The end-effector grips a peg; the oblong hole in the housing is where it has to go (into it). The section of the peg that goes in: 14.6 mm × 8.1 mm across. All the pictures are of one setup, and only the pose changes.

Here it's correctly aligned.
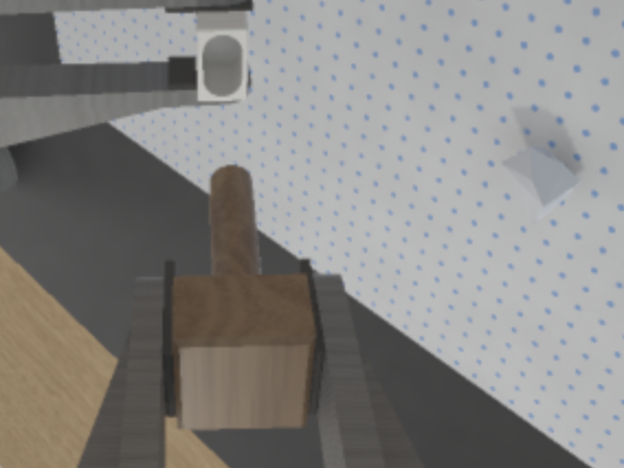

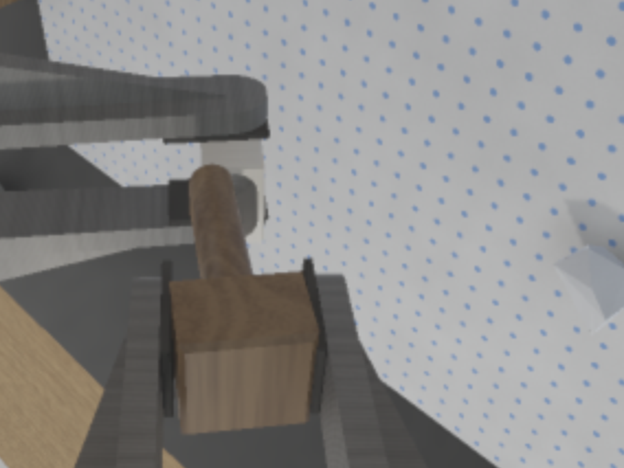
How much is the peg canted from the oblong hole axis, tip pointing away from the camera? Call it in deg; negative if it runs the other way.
-1
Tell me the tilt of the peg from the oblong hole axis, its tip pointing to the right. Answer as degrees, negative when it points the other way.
-5
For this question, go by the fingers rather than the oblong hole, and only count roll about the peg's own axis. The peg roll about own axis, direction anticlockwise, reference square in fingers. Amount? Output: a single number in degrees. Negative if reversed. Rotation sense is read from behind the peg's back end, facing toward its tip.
0
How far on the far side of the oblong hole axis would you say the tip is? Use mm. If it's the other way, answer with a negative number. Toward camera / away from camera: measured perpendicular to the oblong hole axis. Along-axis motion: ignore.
-3.6
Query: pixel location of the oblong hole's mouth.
[233, 207]
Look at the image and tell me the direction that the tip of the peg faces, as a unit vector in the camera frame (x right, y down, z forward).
[-0.11, -0.68, 0.73]

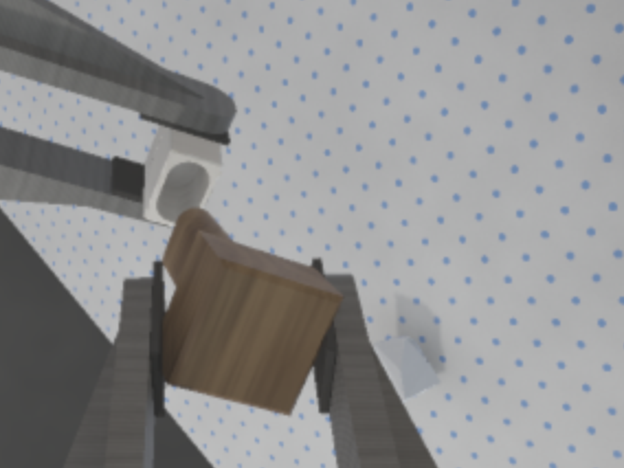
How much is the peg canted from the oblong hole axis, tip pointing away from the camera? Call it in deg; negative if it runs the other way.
17
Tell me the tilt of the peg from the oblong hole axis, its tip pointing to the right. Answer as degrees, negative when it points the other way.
-11
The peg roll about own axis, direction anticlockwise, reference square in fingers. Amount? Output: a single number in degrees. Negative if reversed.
-23
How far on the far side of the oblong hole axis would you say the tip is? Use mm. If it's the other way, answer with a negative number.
-1.9
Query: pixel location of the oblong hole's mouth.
[182, 193]
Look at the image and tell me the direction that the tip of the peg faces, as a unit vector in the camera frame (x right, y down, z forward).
[-0.23, -0.35, 0.91]

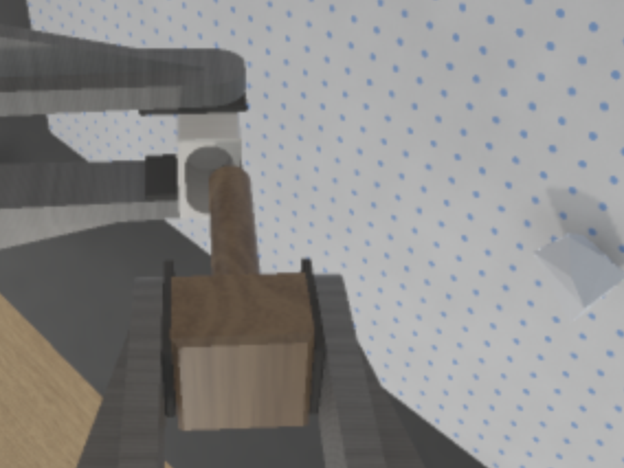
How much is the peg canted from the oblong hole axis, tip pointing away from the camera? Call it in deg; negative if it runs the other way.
0
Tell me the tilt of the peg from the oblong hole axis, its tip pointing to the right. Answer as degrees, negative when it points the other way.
0
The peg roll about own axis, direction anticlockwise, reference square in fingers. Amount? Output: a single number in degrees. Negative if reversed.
1
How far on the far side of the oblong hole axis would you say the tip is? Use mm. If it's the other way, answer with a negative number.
2.2
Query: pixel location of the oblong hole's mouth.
[209, 181]
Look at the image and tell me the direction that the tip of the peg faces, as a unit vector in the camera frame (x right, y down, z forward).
[-0.02, -0.67, 0.75]
